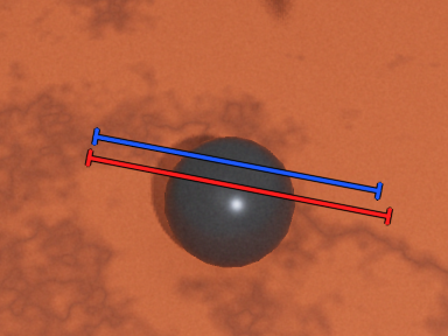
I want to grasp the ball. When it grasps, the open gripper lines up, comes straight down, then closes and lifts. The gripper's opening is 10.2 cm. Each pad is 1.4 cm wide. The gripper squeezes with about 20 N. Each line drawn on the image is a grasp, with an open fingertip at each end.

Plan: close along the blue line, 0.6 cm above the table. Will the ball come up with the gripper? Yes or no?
No
